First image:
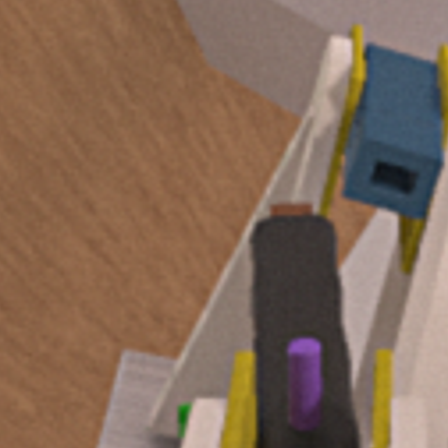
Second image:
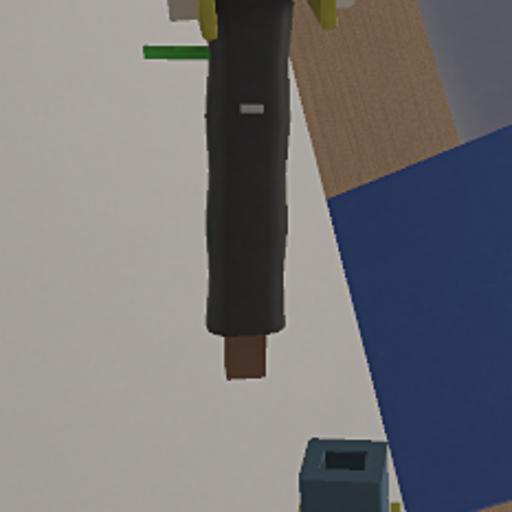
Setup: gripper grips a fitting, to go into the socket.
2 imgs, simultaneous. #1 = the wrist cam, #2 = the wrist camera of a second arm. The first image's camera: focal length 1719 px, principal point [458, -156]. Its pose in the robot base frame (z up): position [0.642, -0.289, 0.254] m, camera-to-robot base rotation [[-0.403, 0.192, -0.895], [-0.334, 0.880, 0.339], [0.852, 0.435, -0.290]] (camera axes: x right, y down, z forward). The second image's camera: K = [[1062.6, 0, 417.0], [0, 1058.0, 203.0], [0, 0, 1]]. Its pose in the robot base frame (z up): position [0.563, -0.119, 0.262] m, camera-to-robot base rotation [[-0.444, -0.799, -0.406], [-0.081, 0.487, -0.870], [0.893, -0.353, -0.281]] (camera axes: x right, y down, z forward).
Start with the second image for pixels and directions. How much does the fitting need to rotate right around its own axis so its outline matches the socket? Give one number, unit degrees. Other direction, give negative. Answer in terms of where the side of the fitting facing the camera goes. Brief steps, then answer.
Across its tip, its midline runs from [225, 375] to [264, 372]
Matched to the socket, that would run from [225, 371] to [264, 375]
So it's rolled about 19° right
Answer: -19

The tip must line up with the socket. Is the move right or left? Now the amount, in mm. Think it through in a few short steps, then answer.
Tip at [245, 373], socket at [344, 459]
Gap along the axis ≈ 10.7 mm
Pushed straight in, it lands at [252, 460]
Its miss has a component of 91.4 px left
Scale that way ≈ 9.75 px/mm
Offset = 91.4 / 9.75 = 9.4 mm
Answer: right, 9.4 mm

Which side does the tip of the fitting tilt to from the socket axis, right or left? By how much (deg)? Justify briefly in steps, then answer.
Tip at [245, 373]
30 mm back along its center line: [248, 80]
If it were straight, that would be at [219, 85]
The difference has a component of 28.2 px right
At about 11.46 px/mm, that's 28.2 / 11.46 = 2.5 mm
Its tail end leans asin(2.5 / 30) = 5° that way, so its tip points left
Answer: left, 5°

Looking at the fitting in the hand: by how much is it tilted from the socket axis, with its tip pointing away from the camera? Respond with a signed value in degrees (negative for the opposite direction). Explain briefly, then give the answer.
If it were straight, the fitting would be seen about 57° from end-on
It's seen about 60° from end-on
Its tail end leans 60 - 57 = 3° farther from the camera, so its tip points closer to the camera
Answer: -3

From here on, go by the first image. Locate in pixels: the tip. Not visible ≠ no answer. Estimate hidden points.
[291, 213]

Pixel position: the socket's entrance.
[393, 179]

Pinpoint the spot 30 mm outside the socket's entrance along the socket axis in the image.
[392, 354]

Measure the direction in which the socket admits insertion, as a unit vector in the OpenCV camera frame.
[-0.03, -0.29, 0.96]

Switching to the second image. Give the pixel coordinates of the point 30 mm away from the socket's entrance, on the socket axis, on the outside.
[332, 196]

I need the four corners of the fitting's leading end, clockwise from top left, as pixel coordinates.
[224, 369], [263, 366], [265, 378], [226, 380]

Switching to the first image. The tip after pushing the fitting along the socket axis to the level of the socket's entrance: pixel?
[298, 159]

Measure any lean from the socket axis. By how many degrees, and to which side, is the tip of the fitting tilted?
5° to the left

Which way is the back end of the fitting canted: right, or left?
It's canted right.
